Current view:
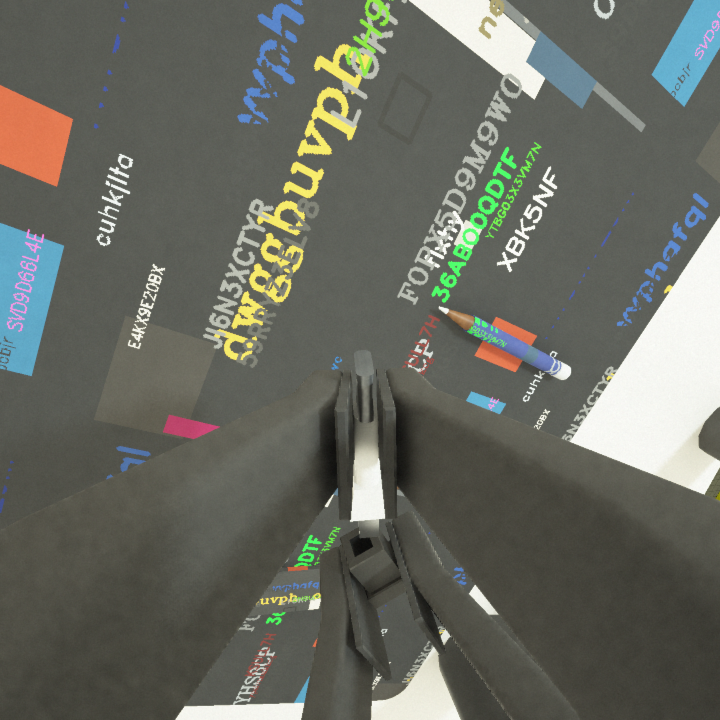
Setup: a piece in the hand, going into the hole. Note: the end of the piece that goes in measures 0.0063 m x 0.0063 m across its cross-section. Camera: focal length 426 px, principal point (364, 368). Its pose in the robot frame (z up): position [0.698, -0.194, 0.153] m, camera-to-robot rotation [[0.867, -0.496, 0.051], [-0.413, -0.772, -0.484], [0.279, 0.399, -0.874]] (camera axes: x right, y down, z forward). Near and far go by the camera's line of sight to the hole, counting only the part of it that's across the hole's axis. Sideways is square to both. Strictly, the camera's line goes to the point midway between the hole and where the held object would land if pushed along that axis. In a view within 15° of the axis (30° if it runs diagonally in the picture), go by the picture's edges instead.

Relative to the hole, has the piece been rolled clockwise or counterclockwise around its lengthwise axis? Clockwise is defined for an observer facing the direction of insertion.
clockwise
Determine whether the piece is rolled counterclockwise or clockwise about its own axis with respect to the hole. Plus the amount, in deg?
14° clockwise
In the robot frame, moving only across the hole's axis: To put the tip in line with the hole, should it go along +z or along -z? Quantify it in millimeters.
0.3 mm -z
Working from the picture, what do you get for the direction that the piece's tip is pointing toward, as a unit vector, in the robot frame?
[-0.35, -0.92, -0.18]
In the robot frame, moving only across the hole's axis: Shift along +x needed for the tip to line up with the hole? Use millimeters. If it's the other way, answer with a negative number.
-4.9
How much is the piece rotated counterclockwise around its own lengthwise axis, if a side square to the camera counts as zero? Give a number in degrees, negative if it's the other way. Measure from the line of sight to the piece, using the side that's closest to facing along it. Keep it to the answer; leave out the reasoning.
4
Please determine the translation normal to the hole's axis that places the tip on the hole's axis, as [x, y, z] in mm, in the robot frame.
[-4.9, 0.0, -0.3]
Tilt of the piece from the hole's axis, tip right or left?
left
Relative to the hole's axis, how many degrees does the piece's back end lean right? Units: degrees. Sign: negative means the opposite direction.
19
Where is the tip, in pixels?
(368, 529)
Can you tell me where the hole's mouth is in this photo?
(361, 543)
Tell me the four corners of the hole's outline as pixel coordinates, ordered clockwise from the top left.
(349, 540), (366, 529), (373, 546), (354, 557)
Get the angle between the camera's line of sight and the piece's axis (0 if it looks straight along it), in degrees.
34
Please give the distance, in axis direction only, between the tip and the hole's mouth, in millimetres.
4.8
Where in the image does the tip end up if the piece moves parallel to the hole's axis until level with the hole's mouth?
(374, 536)
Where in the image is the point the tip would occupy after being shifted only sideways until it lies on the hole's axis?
(355, 536)
